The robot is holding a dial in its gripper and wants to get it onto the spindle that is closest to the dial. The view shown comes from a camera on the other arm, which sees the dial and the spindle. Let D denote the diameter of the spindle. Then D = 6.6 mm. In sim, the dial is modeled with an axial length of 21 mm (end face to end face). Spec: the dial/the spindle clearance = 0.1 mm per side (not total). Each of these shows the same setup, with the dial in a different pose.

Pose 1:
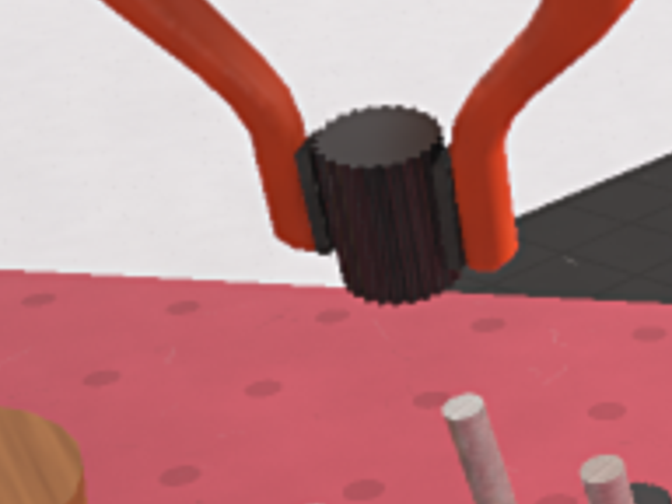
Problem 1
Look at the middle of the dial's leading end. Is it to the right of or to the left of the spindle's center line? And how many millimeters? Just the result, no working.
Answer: Left, 2.0 mm

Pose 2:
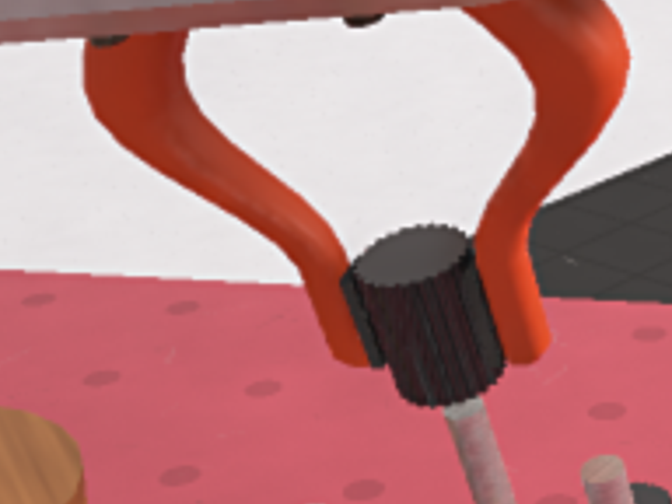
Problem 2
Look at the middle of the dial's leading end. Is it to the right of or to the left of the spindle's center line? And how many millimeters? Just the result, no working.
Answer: 0.0 mm

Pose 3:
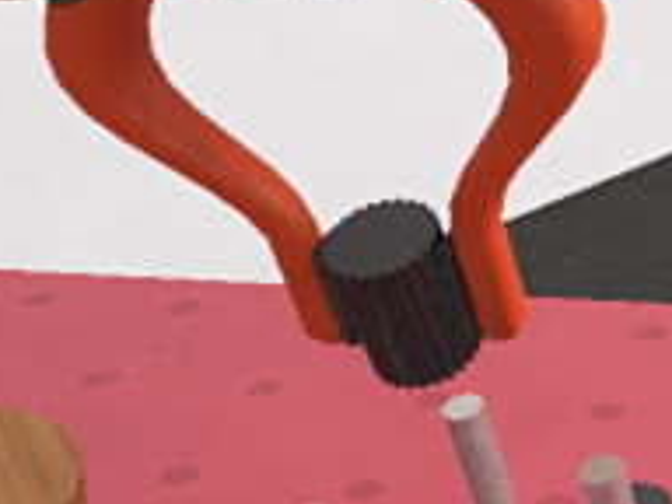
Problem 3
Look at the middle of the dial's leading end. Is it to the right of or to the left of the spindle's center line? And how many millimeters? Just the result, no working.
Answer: Left, 2.3 mm

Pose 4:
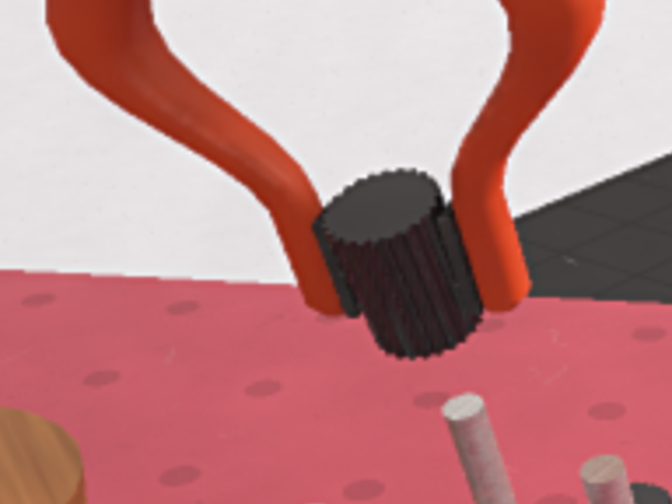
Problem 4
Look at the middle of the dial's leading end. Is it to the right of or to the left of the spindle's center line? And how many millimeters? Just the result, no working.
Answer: Left, 0.6 mm

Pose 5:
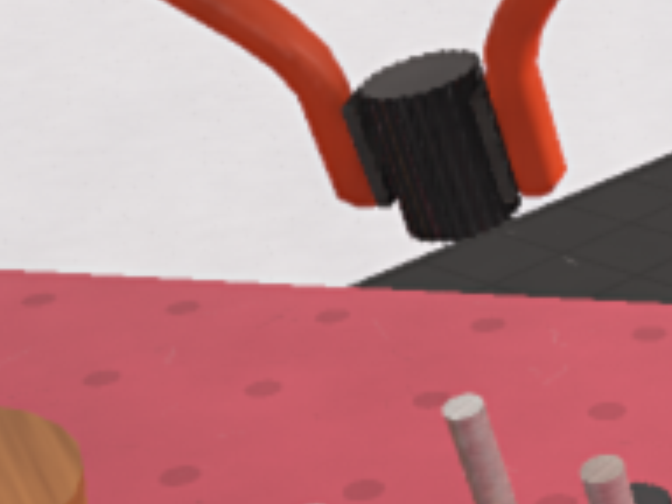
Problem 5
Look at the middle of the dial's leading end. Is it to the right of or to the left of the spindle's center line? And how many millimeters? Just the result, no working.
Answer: Right, 9.2 mm

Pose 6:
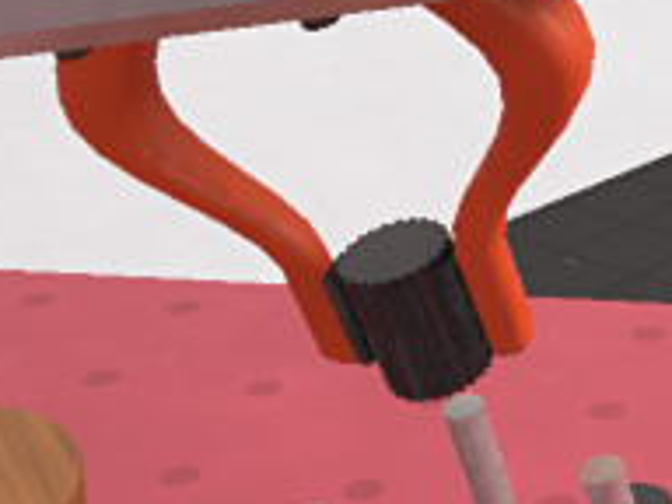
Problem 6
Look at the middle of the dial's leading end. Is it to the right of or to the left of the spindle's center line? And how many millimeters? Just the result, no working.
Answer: Left, 1.3 mm

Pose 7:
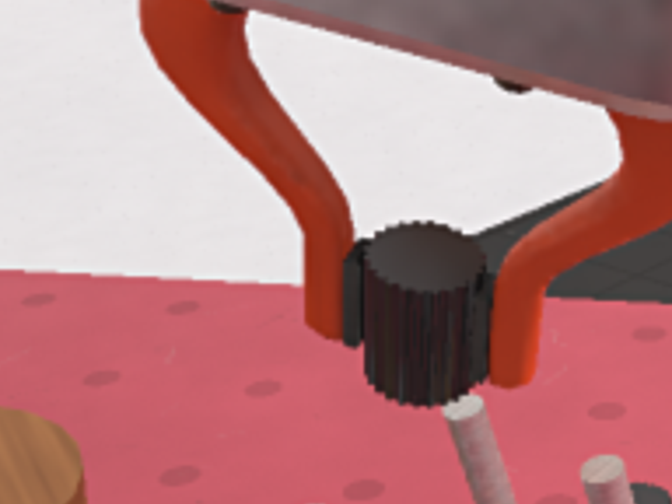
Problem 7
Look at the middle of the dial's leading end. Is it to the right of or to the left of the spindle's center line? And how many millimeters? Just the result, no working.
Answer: Left, 4.3 mm
